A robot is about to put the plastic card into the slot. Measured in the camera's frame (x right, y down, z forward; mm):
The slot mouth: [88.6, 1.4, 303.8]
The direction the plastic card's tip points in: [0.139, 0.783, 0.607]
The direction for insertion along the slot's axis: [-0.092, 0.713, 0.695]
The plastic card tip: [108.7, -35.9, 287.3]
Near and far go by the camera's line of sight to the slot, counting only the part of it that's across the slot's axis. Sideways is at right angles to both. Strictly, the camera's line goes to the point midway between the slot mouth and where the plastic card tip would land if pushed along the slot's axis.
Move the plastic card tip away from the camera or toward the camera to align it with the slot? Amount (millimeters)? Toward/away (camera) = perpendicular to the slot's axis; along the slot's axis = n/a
Toward, 20 mm
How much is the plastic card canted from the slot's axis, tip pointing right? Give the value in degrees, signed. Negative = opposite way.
15
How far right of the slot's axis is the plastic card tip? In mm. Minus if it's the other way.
8
